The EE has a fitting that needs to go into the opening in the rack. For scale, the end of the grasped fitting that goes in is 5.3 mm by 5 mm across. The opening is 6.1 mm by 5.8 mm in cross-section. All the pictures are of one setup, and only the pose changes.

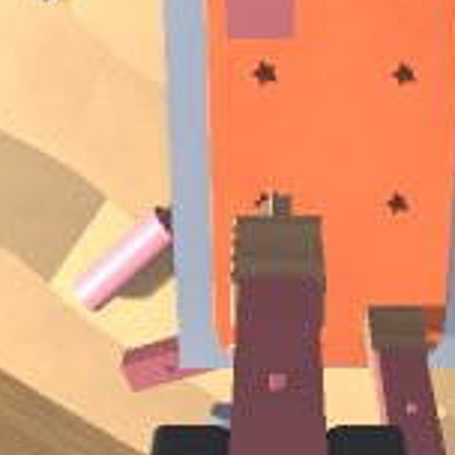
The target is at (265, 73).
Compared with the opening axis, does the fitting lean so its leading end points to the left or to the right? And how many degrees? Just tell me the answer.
0.2° left
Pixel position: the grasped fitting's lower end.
(277, 203)

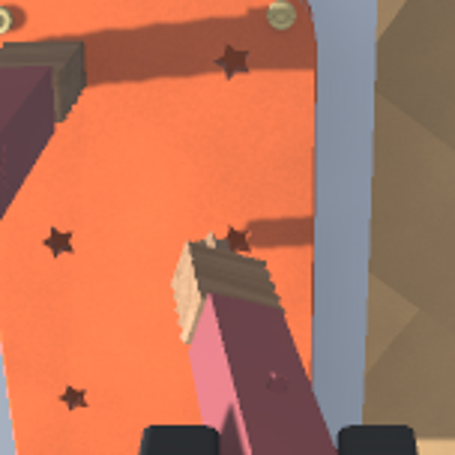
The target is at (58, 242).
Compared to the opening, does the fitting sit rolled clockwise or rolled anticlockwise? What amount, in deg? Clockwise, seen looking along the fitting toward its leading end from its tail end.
19.6° clockwise
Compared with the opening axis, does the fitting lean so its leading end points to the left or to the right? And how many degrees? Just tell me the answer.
8.7° left
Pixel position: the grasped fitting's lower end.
(210, 245)

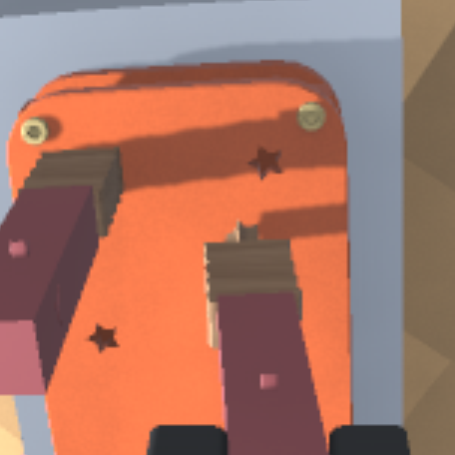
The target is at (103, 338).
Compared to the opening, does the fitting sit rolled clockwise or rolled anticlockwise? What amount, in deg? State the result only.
2.2° clockwise
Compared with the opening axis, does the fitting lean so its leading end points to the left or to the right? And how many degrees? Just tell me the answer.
5.0° left
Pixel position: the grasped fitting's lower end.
(242, 234)
